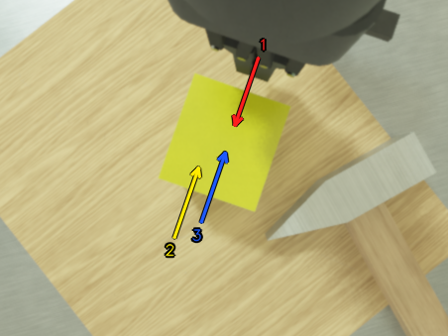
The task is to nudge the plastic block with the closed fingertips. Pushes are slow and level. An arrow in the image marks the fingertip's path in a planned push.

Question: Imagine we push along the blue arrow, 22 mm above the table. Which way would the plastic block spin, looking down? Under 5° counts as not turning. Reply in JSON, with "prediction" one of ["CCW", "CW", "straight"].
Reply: {"prediction": "straight"}
